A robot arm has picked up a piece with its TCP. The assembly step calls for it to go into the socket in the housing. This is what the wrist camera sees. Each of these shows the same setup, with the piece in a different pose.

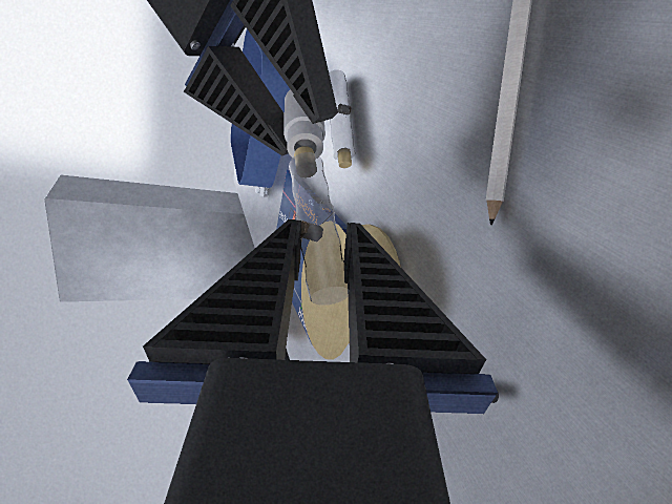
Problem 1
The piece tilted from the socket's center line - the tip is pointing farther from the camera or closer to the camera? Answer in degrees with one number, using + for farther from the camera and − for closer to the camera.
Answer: 0
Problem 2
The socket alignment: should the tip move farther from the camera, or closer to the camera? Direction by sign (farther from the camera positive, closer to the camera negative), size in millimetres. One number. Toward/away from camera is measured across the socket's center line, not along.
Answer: -1.3
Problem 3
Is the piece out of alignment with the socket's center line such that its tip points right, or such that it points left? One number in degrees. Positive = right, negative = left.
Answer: -6
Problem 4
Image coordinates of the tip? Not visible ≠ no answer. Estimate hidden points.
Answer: (304, 153)
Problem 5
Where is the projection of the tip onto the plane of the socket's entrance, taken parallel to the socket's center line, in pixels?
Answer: (303, 150)

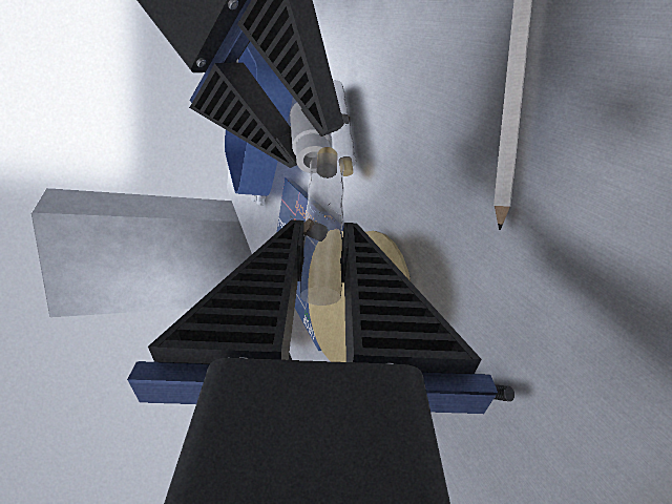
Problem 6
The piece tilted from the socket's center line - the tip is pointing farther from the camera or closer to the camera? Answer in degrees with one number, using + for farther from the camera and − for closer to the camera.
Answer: 1
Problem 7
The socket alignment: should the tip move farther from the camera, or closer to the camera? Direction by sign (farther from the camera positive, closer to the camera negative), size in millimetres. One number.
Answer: 3.2
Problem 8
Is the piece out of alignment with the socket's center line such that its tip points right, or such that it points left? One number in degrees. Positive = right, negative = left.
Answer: 8
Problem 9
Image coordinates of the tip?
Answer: (327, 154)
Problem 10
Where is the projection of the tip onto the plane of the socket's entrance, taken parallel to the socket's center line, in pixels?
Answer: (327, 153)

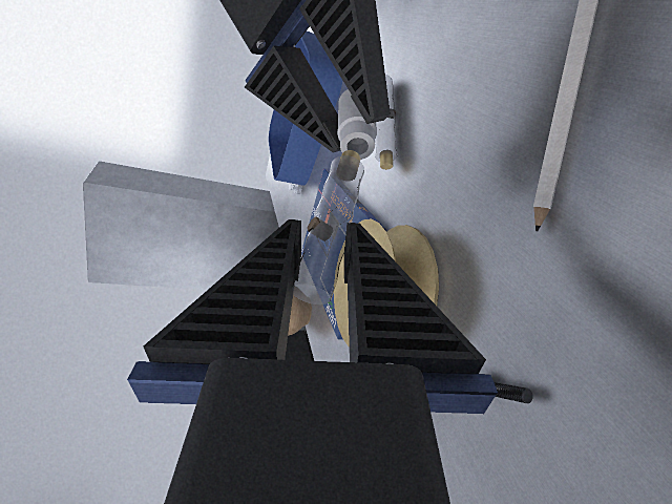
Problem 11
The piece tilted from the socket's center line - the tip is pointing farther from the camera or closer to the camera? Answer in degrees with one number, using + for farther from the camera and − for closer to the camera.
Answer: 2
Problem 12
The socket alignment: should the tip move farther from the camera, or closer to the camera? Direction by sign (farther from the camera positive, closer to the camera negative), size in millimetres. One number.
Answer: 2.1
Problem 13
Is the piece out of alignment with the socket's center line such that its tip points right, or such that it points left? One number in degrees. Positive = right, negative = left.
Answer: 11
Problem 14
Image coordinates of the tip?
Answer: (350, 157)
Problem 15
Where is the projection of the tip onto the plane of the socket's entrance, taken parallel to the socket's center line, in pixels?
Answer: (350, 143)

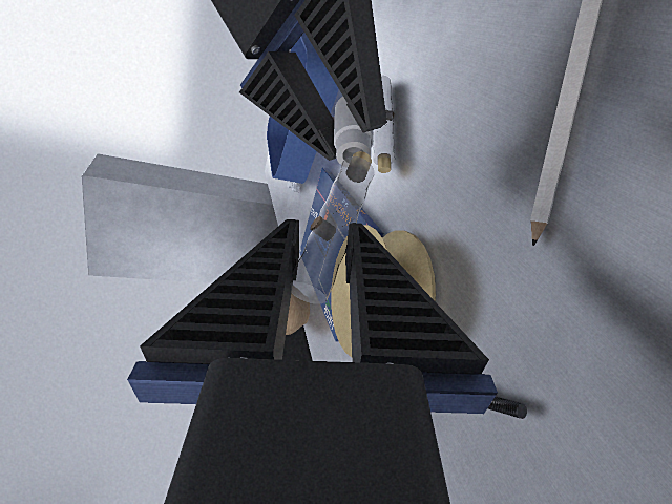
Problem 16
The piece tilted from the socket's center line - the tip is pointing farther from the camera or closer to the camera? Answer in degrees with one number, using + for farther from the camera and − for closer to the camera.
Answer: 3
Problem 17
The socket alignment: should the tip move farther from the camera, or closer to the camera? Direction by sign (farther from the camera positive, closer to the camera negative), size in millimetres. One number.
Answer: 2.8
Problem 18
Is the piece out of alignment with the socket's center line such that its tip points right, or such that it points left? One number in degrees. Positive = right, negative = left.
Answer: 16
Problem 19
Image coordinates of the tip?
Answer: (362, 159)
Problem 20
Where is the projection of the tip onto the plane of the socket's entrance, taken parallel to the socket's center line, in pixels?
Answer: (362, 150)

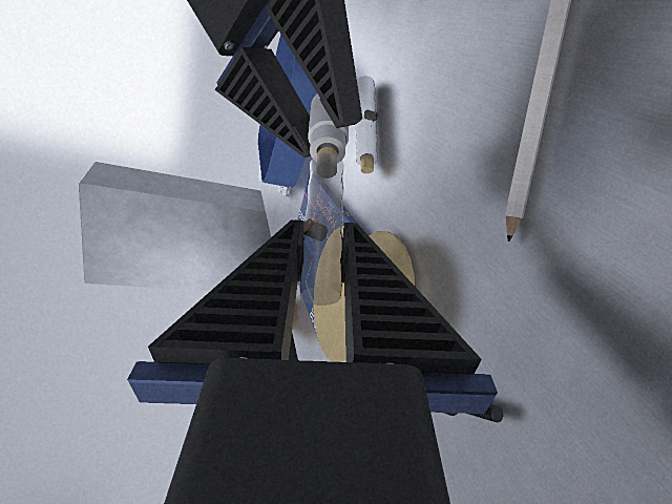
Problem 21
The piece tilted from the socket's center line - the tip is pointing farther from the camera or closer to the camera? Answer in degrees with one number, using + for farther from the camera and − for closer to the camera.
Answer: 0
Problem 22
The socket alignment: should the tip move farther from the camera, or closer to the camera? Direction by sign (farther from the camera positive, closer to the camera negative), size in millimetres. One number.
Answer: 0.0
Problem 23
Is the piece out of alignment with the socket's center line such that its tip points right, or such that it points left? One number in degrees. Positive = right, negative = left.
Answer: 0
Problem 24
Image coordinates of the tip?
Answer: (327, 154)
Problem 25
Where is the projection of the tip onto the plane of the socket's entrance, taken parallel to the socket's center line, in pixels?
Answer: (327, 151)

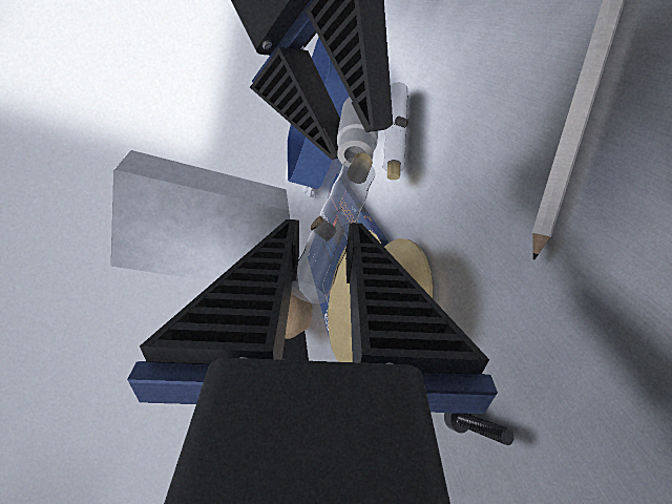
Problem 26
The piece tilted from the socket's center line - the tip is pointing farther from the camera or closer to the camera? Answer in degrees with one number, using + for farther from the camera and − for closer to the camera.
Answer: 1
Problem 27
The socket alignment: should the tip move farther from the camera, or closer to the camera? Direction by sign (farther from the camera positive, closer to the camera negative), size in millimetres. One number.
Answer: -0.5
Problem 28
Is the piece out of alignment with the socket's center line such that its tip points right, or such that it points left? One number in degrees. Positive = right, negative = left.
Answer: 11
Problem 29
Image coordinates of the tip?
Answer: (363, 160)
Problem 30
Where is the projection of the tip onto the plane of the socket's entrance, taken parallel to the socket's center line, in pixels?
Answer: (363, 157)

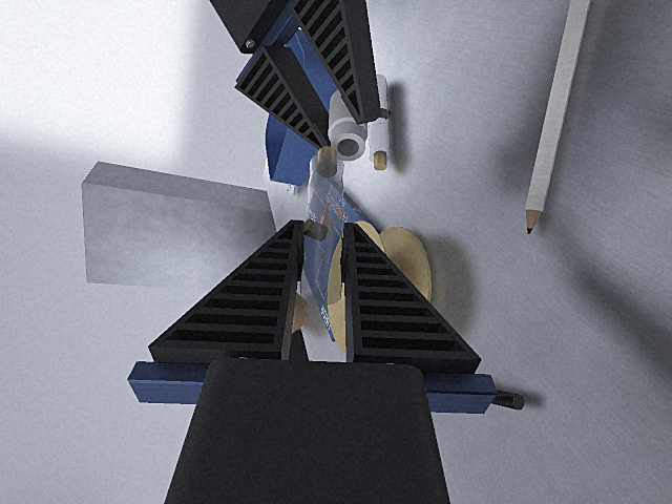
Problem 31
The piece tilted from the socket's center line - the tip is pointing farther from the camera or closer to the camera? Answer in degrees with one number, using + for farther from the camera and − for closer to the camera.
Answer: 0
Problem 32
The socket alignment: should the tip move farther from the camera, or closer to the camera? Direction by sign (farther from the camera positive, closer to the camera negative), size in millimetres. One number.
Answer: 1.6
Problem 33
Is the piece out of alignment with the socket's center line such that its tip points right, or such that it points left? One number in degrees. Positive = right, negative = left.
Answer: 0
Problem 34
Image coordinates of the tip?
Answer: (327, 153)
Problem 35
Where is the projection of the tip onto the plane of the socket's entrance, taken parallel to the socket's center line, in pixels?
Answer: (328, 144)

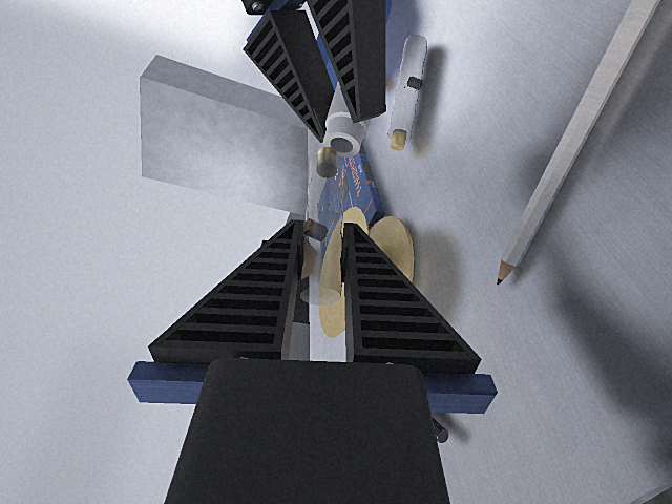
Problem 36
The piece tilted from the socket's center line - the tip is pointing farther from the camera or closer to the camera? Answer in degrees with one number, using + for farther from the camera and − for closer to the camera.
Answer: 14
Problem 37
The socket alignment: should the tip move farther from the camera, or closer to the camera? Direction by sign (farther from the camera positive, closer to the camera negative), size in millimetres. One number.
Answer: -7.7
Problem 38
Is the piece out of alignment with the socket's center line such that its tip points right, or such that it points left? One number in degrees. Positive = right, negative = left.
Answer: -9
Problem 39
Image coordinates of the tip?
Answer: (327, 154)
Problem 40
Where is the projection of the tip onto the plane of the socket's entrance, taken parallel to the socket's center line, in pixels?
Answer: (328, 151)
